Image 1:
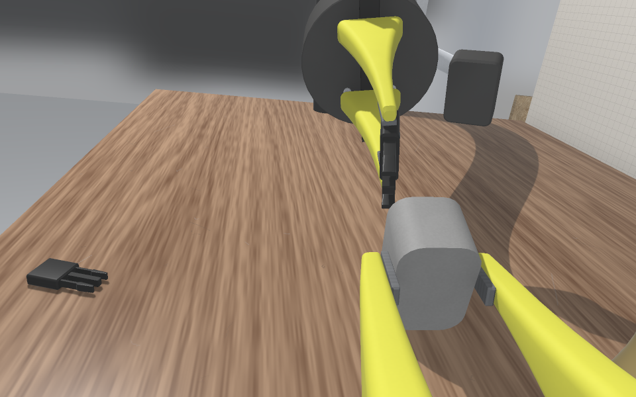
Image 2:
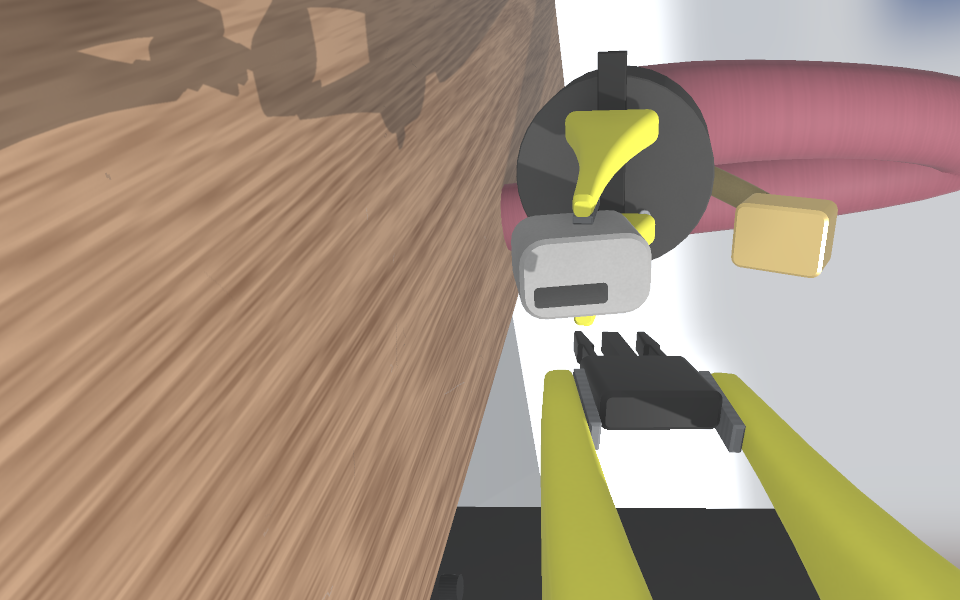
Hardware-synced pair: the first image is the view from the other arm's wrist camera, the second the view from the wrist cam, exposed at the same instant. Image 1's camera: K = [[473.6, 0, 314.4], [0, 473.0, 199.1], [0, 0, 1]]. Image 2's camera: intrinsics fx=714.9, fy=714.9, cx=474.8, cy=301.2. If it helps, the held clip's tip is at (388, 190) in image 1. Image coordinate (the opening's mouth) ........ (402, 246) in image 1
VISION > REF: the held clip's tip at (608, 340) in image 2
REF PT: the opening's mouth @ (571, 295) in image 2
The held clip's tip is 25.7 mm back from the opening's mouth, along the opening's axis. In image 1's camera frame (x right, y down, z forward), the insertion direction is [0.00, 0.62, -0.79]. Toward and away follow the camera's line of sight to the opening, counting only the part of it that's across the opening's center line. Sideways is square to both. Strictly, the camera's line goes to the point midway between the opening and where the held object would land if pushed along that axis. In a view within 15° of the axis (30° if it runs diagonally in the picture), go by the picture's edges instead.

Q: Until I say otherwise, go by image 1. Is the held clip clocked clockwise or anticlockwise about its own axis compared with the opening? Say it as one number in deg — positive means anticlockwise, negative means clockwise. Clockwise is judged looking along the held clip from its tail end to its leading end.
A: -5
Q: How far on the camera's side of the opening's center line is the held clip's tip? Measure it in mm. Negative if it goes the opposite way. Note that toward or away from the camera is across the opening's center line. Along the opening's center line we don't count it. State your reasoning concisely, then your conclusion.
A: Image 1: leading end at (388, 190), opening at (402, 246)
Image 2: leading end at (608, 340), opening at (571, 295)
Let g be the gap along the axis, d the offset away from image 1's camera, and s the offset to the right in image 1
s ≈ -0.8 mm
In image 1 it looks 22.0 mm out along the axis: 0.71 g - 0.71 d = 22.0
In image 2 it looks 3.9 mm across the axis (right is positive): -0.79 d + 0.61 s = 3.9
Solving: g = 25.4 mm, d = -5.6 mm
So: 5.6
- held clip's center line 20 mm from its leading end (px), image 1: (389, 162)
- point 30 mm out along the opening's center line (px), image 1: (391, 194)
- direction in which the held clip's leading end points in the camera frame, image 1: [-0.14, 0.62, -0.78]
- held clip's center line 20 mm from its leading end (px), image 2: (629, 368)
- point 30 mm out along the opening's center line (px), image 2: (592, 342)
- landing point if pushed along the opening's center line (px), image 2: (588, 301)
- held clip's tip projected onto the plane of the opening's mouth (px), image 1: (398, 235)
